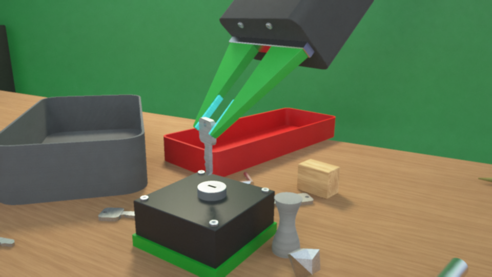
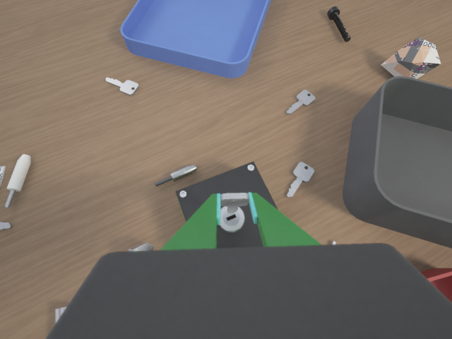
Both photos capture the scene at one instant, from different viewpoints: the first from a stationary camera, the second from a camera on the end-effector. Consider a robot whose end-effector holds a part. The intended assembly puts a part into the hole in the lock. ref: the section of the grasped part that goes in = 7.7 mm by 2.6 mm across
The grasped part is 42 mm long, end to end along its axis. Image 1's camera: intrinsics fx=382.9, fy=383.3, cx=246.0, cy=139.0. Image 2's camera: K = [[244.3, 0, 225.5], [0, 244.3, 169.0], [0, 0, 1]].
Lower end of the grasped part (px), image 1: (208, 174)
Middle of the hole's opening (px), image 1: (211, 186)
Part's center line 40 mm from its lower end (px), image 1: (207, 122)
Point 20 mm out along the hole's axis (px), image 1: (211, 161)
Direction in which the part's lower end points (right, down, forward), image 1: [0.00, 0.96, 0.29]
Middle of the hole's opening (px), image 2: (231, 217)
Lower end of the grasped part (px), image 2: (232, 211)
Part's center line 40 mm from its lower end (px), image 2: (234, 197)
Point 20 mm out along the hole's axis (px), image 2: (232, 212)
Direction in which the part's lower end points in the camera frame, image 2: [-0.02, 0.39, 0.92]
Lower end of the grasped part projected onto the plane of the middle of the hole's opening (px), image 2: (231, 214)
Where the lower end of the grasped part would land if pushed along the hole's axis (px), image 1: (208, 186)
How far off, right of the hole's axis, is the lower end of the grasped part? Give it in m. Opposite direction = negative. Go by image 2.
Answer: 0.0004
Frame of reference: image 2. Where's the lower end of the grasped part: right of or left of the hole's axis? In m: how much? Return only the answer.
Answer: Right, 0.0004 m
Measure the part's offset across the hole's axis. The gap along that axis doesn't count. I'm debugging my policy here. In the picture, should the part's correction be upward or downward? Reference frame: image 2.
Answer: Downward
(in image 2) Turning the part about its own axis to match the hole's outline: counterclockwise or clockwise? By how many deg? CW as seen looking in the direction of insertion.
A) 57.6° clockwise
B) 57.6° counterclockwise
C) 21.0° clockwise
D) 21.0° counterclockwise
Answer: D
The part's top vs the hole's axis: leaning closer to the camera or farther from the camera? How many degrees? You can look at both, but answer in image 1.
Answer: Closer, 0.5°
